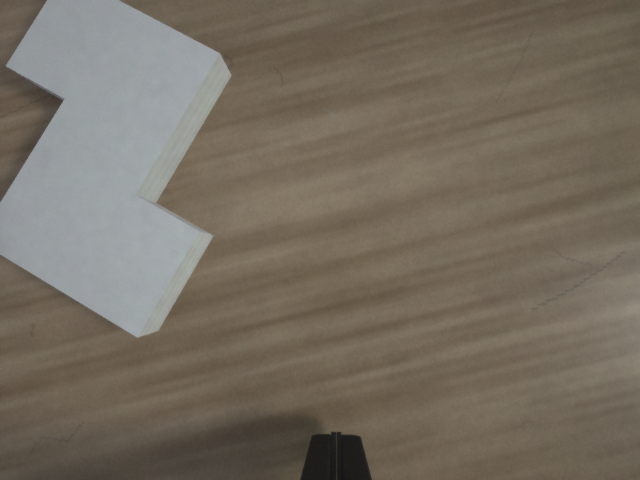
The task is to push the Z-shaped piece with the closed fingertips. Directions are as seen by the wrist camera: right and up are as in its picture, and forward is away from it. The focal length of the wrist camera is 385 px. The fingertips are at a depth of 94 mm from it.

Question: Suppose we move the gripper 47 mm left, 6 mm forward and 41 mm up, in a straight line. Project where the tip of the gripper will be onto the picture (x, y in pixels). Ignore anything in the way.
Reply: [155, 278]

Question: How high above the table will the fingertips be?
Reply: 7 mm

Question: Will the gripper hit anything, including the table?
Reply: Yes
